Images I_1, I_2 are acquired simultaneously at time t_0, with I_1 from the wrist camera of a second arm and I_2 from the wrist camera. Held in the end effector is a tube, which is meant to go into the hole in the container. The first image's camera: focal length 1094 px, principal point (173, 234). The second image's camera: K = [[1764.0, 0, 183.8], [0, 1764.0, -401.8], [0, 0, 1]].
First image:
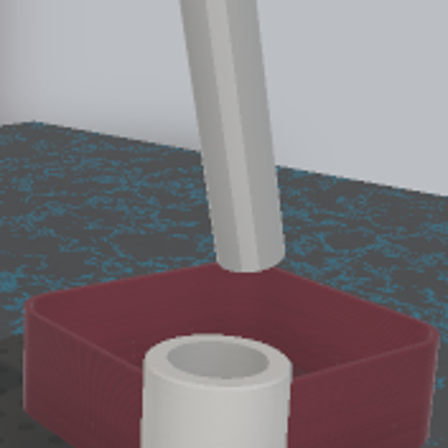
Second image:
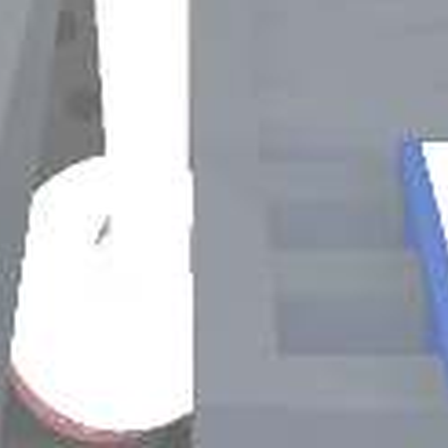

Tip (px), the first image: (250, 255)
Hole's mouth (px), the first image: (218, 359)
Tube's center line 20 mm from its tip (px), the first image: (232, 112)
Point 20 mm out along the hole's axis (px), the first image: (227, 210)
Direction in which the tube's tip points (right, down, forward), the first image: [0.15, 0.88, 0.46]
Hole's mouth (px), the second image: (145, 249)
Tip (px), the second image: (151, 274)
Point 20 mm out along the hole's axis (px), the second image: (154, 230)
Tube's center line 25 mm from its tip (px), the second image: (148, 185)
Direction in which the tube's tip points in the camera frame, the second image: [0.00, 0.68, 0.73]
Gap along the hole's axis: 13.6 mm
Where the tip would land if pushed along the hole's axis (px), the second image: (144, 285)
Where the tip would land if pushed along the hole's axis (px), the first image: (244, 353)

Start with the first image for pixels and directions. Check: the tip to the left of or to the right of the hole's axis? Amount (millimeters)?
3.4 mm right

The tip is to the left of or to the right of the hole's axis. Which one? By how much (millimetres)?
3.4 mm right

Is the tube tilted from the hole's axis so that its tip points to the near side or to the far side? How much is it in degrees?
14° to the far side

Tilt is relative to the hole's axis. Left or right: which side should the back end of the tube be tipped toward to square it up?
Right

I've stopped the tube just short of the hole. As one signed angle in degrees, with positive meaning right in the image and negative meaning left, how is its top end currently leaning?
-10°

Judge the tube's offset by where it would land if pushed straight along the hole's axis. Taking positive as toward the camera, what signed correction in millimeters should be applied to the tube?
+2.8 mm

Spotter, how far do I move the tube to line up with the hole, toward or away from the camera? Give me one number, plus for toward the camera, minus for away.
+2.8 mm
